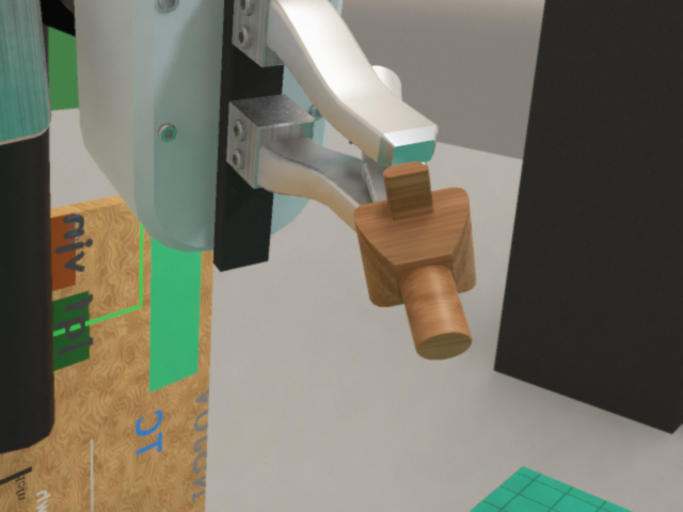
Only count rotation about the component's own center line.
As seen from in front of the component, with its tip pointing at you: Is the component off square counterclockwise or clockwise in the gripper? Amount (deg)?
16 degrees counterclockwise

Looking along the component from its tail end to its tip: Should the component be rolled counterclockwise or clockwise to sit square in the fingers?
Counterclockwise
